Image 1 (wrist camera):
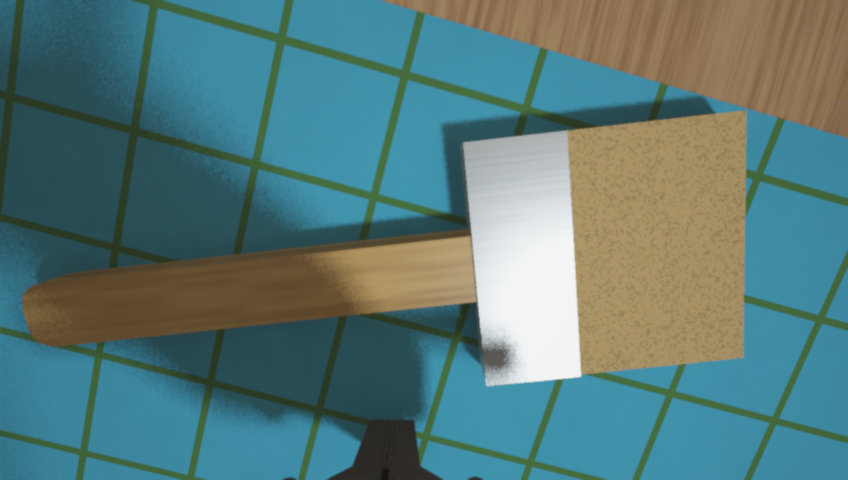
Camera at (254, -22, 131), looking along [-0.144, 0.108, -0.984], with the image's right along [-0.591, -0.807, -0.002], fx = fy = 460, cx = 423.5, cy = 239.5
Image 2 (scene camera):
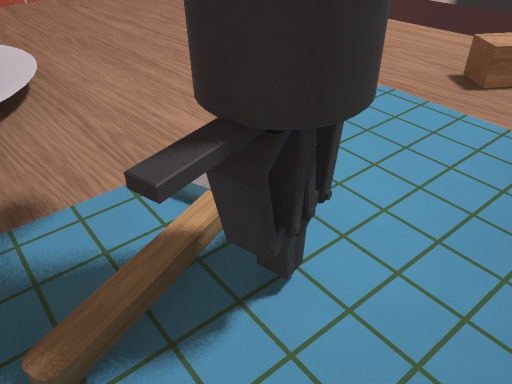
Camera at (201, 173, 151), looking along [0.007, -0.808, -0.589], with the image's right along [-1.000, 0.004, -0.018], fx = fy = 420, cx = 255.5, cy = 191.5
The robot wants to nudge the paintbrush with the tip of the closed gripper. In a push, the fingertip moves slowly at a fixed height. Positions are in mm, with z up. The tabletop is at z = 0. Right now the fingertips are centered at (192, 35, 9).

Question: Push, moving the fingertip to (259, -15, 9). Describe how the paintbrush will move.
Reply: It slides, and turns clockwise by about 35° (seen from above).
